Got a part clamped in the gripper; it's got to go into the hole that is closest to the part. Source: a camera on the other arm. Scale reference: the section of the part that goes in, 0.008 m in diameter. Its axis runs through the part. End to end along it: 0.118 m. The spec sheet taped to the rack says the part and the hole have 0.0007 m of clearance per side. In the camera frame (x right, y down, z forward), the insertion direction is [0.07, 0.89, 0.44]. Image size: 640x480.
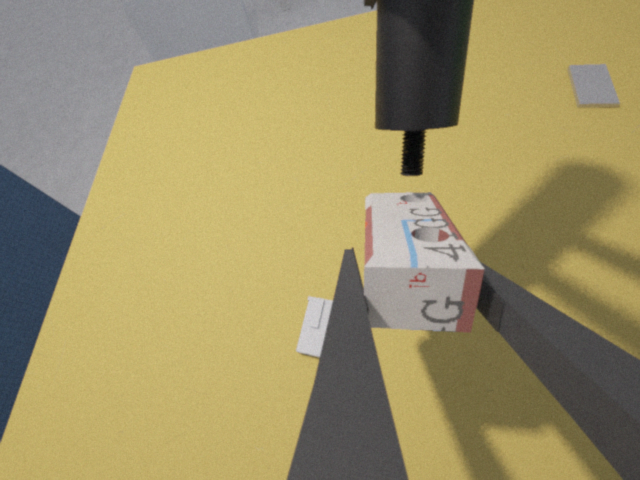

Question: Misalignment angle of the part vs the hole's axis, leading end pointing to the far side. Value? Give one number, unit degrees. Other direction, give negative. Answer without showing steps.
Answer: 0
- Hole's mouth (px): (413, 198)
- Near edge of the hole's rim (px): (413, 202)
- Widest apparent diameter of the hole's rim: 28 px
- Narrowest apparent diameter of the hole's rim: 8 px
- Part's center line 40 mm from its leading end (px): (421, 35)
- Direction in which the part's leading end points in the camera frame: [0.07, 0.89, 0.44]
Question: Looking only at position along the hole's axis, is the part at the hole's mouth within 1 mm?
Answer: No
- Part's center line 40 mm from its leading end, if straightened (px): (421, 35)
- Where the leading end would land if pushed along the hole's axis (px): (409, 196)
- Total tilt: 0°
